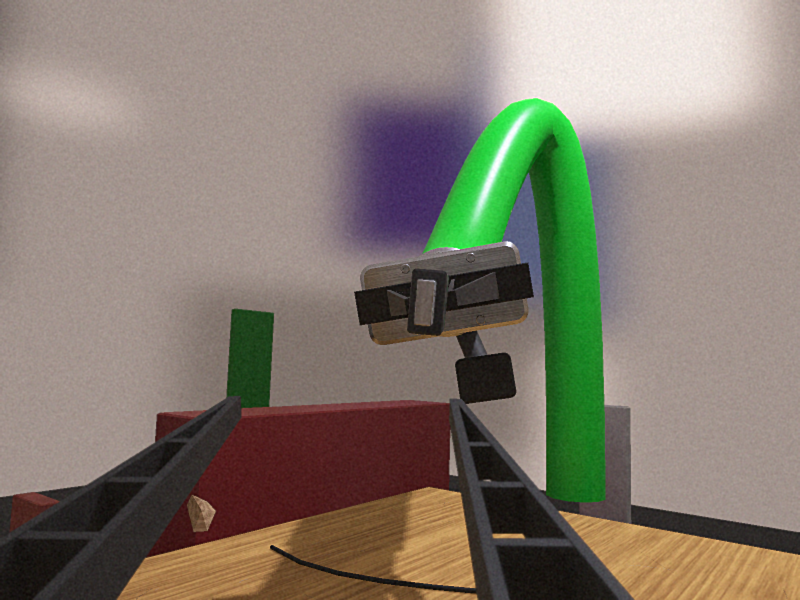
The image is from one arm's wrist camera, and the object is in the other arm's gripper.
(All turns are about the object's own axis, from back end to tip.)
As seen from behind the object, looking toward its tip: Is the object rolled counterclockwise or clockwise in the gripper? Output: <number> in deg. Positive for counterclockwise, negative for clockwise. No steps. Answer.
14
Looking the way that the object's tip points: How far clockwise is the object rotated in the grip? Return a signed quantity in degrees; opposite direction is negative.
-14
